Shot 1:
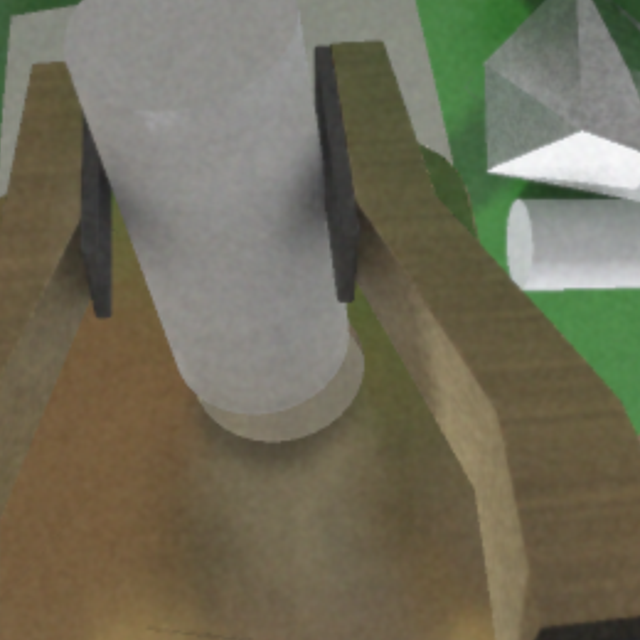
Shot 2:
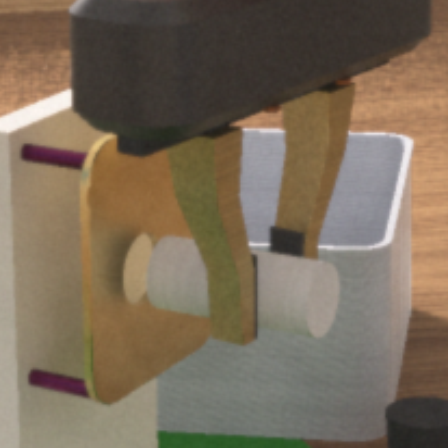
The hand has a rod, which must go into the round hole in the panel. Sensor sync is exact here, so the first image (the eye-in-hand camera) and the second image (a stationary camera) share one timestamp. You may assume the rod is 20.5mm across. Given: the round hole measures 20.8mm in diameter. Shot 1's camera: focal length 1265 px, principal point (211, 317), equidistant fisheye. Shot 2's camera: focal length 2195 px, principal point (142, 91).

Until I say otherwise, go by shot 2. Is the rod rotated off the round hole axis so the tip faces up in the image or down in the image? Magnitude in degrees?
0°
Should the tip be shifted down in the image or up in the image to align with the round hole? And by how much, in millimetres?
0.4 mm down
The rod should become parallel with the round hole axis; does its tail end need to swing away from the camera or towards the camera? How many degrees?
1° towards
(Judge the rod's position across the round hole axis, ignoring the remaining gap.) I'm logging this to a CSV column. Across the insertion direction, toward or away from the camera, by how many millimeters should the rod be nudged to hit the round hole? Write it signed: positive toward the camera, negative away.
1.2
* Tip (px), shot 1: (261, 337)
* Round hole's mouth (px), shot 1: (278, 365)
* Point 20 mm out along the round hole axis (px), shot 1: (257, 267)
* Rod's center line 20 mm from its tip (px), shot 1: (233, 232)
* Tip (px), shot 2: (164, 271)
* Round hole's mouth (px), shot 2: (142, 269)
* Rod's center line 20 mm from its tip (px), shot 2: (227, 283)
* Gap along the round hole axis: 6.4 mm
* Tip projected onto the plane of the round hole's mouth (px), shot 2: (145, 268)
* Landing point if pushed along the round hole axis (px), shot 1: (267, 366)
